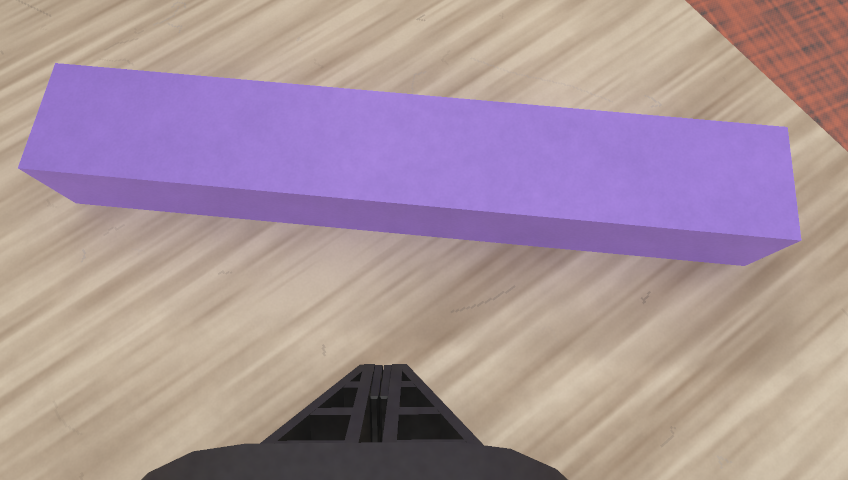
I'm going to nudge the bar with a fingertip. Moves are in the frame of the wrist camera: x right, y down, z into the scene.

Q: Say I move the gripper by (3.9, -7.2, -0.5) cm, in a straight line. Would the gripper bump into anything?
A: No.

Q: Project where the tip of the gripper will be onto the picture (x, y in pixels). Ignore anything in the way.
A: (530, 124)
